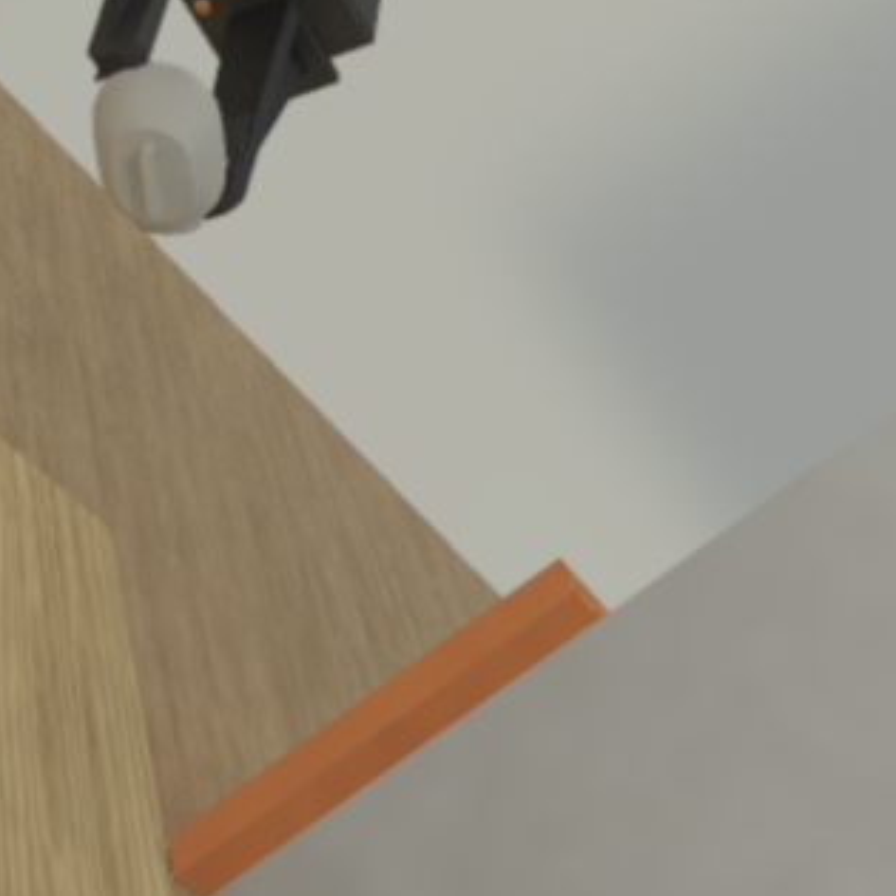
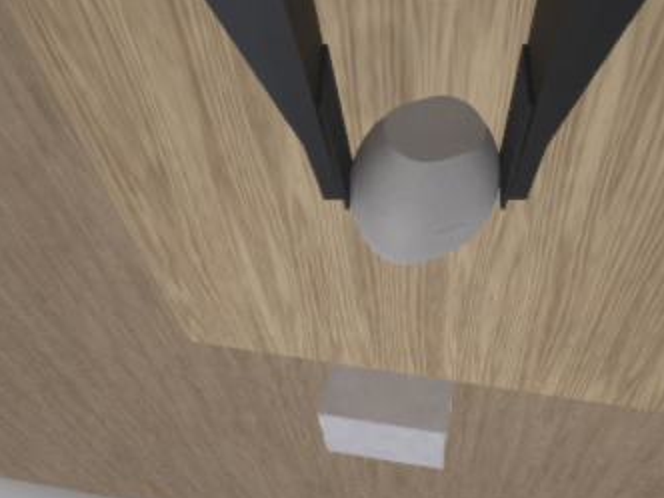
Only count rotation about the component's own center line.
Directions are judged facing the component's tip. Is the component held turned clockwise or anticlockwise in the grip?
clockwise
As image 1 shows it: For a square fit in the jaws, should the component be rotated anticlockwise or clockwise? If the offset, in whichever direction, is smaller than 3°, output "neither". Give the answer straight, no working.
anticlockwise
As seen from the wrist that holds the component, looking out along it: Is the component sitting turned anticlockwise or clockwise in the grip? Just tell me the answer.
anticlockwise
